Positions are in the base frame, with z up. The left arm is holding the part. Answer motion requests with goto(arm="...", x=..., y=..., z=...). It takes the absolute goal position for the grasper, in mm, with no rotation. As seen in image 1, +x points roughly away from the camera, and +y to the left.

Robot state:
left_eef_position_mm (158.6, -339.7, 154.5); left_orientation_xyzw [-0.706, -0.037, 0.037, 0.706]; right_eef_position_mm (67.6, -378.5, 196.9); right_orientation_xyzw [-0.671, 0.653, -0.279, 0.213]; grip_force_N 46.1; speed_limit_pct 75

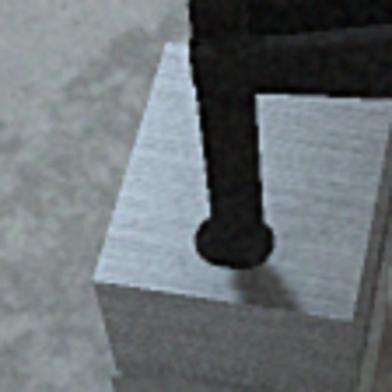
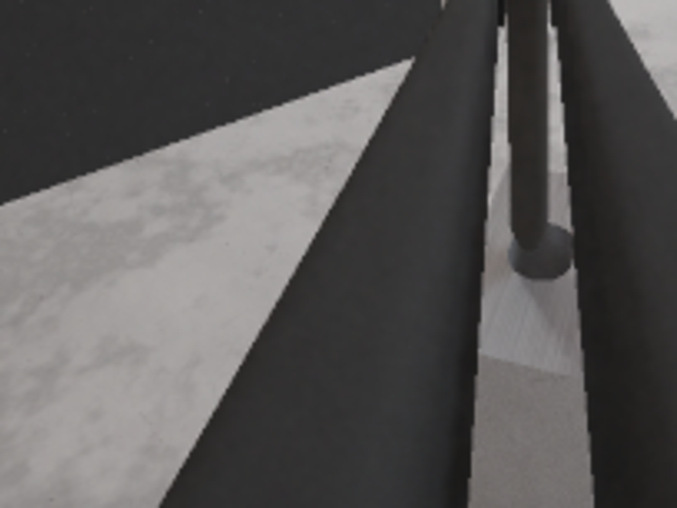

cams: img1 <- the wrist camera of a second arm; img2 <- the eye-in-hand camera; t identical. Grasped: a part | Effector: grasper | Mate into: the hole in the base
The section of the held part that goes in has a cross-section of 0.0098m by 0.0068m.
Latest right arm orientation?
[-0.671, 0.653, -0.279, 0.213]

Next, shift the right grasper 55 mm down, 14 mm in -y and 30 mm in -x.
goto(arm="right", x=37.6, y=-392.5, z=141.9)
